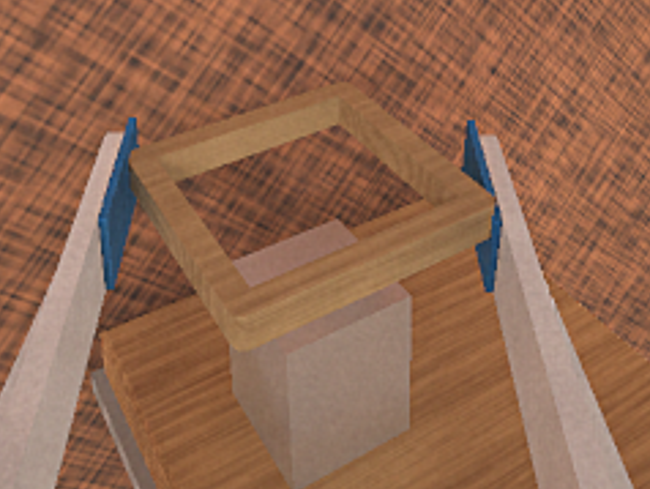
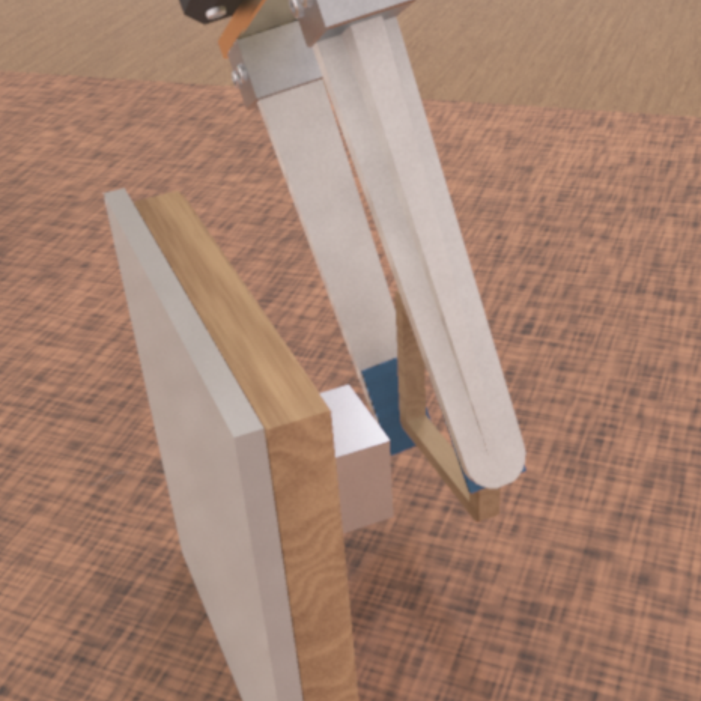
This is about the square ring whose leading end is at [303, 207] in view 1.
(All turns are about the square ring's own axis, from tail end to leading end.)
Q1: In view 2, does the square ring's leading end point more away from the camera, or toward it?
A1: Toward
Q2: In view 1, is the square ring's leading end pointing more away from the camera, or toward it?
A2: Away
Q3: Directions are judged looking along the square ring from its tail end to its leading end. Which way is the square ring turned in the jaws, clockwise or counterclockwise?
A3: Counterclockwise
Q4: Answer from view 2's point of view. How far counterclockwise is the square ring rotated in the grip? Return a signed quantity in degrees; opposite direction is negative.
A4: -30
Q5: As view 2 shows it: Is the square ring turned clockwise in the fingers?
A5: Yes
